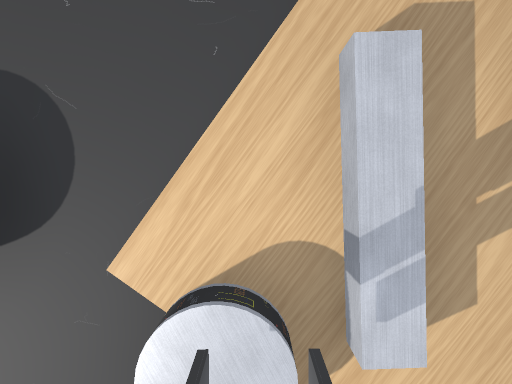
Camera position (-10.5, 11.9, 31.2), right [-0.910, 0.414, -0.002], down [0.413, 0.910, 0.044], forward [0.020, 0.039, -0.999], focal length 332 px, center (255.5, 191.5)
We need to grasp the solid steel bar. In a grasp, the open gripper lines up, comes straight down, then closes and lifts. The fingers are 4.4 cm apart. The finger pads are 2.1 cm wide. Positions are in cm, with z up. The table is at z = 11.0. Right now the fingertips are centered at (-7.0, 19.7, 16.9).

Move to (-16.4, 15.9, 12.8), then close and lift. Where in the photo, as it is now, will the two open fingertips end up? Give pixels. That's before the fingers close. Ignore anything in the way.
(344, 200) and (424, 199)

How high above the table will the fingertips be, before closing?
1.8 cm

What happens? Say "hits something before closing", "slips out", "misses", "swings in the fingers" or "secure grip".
secure grip

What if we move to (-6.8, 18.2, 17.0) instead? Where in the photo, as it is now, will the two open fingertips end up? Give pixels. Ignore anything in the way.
(191, 344) and (291, 343)

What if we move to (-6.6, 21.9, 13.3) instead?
(227, 371) and (307, 370)
